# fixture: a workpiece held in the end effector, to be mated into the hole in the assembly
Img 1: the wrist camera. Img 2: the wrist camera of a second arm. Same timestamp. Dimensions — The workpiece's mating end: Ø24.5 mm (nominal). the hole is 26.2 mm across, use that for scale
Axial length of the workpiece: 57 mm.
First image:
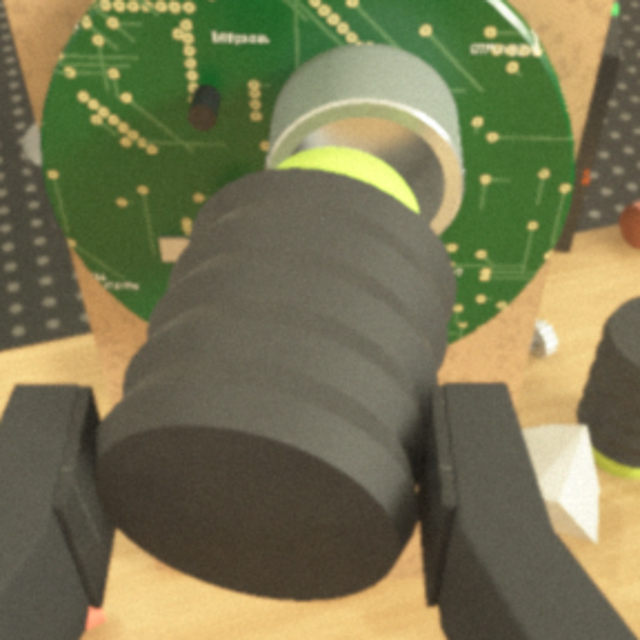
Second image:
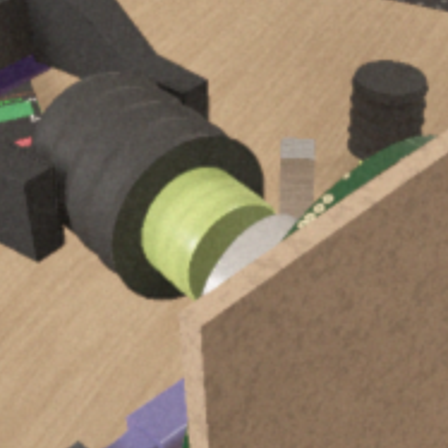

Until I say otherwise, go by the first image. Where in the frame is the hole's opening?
(363, 189)
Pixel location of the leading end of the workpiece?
(341, 211)
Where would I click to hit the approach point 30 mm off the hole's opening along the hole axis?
(361, 319)
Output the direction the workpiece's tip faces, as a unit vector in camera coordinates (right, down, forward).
[0.20, -0.75, 0.63]
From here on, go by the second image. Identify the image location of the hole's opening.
(253, 288)
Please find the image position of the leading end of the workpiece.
(236, 256)
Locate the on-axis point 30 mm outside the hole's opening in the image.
(149, 224)
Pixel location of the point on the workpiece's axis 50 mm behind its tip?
(110, 154)
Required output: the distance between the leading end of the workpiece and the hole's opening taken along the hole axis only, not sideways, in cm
0.79 cm
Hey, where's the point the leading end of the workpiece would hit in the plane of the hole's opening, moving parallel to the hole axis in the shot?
(265, 274)
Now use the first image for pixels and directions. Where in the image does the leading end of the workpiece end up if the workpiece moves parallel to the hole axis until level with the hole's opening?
(342, 180)
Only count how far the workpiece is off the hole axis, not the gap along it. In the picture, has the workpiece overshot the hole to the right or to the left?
It has overshot to the left.
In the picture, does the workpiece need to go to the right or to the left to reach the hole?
It needs to go to the right.
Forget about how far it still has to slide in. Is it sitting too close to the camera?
Yes
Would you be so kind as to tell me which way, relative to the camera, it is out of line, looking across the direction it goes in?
Toward the camera
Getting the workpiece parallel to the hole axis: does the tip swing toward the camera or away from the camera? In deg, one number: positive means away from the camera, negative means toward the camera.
2
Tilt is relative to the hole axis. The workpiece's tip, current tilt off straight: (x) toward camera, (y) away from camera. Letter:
x
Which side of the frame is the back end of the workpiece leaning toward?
Left
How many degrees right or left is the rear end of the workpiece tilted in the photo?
10° left.
